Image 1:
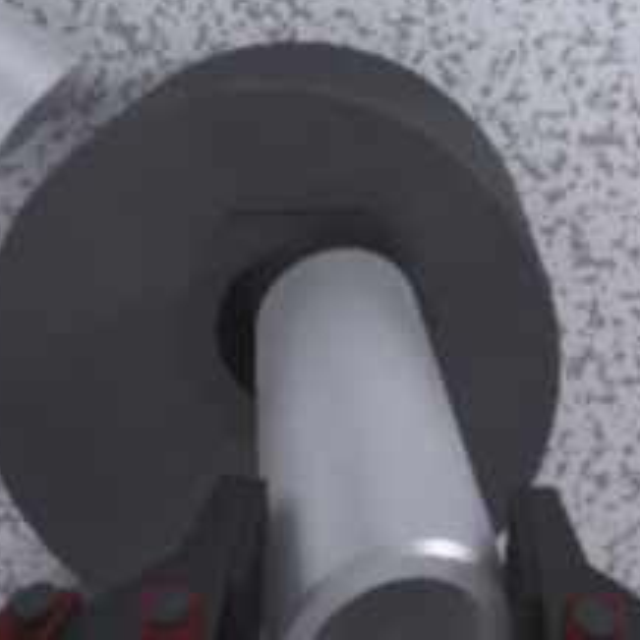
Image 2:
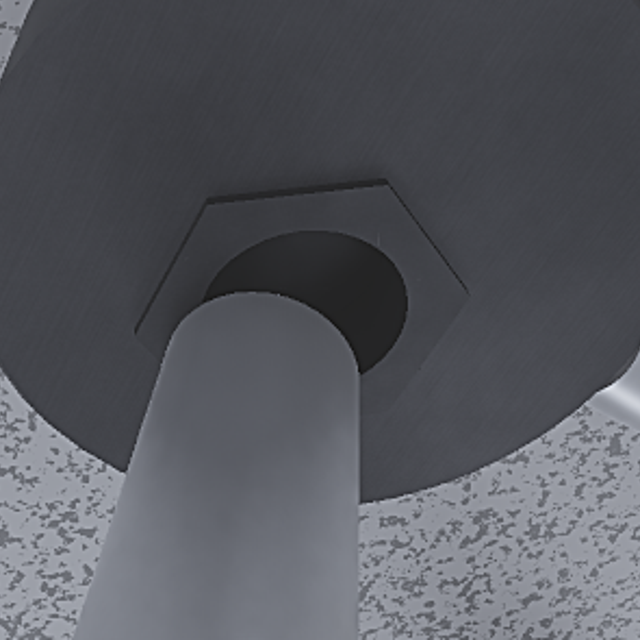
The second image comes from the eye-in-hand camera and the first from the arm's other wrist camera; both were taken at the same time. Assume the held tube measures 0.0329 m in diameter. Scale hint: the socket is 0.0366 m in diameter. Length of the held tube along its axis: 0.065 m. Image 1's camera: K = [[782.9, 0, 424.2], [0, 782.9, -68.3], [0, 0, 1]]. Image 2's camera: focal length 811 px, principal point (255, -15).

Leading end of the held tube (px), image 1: (337, 322)
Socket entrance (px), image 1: (301, 330)
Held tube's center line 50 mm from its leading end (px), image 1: (377, 548)
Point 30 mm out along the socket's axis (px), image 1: (276, 426)
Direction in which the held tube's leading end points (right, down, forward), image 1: [-0.22, -0.18, 0.96]
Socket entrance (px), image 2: (304, 316)
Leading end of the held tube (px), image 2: (260, 376)
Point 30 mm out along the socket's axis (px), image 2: (336, 478)
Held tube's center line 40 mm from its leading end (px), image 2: (222, 618)
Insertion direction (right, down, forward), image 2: [-0.09, -0.38, 0.92]
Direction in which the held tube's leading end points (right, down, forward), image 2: [0.12, -0.27, 0.96]
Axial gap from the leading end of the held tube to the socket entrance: 6.6 mm
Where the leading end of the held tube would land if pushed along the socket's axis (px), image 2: (257, 345)
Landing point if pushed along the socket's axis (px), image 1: (340, 305)
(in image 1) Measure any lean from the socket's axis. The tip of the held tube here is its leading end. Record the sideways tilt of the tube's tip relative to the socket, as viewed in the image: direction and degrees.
Left, 13°
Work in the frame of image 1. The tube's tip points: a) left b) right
a
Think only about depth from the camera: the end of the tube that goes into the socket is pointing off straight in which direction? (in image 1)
Toward the camera
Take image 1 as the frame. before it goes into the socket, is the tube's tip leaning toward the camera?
yes
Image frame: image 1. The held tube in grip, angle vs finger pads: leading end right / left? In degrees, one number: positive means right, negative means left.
-12
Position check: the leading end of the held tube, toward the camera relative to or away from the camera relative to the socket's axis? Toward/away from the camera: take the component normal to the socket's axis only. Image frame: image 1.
Toward
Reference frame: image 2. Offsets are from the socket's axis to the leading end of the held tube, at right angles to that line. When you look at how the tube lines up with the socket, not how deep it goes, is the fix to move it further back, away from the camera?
No
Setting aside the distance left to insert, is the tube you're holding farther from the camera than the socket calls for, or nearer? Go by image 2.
Farther
